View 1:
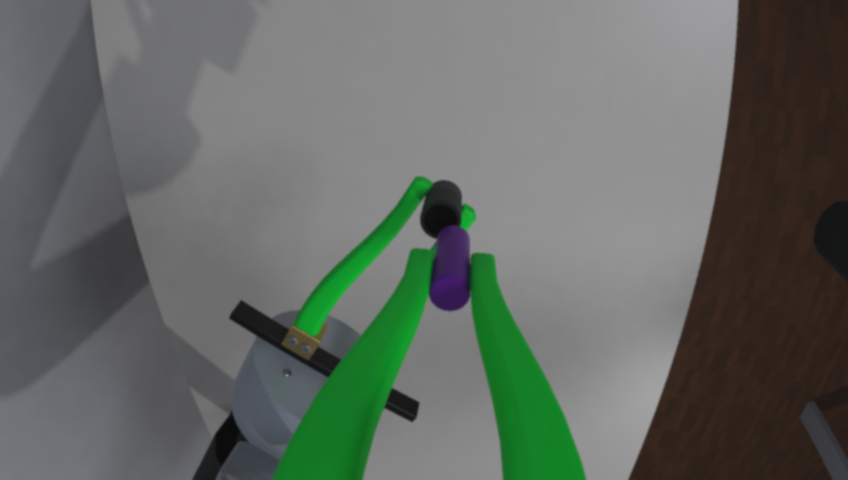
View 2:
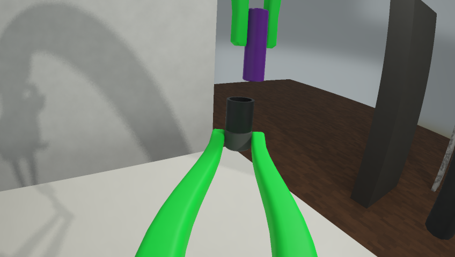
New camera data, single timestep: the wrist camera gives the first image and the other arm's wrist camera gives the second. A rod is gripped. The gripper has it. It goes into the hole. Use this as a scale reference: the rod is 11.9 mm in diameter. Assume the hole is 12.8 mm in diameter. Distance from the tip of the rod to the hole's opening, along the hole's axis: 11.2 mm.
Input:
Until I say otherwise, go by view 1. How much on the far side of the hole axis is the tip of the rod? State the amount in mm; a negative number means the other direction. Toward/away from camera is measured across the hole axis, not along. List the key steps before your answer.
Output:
View 1: leading end at [453, 240], hole at [440, 220]
View 2: leading end at [253, 80], hole at [240, 99]
Let g be the gap along the axis, d the offset away from view 1's camera, and s the offset to the right in view 1
s ≈ 5.6 mm
In view 1 it looks 6.3 mm out along the axis: 0.36 g + 0.93 d - 0.04 s = 6.3
In view 2 it looks 11.0 mm out along the axis: 0.98 g - 0.17 d + 0.09 s = 11.0
Solving: g = 11.2 mm, d = 2.7 mm
So: 2.7
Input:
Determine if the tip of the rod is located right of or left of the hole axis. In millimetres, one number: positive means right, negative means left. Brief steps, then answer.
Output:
Leading end at [453, 240], hole at [440, 220]
Gap along the axis ≈ 11.2 mm
Pushed straight in, it lands at [454, 228]
Its miss has a component of 14.7 px right
Scale that way ≈ 2.64 px/mm
Offset = 14.7 / 2.64 = 5.6 mm
So: 5.6
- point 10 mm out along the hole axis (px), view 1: [439, 230]
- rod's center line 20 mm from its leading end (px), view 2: [255, 44]
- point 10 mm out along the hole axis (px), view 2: [241, 81]
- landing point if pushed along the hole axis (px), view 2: [251, 100]
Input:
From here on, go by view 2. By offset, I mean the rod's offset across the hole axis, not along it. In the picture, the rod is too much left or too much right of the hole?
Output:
Too much right
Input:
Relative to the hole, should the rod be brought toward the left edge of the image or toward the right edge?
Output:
It should be brought toward the left edge.
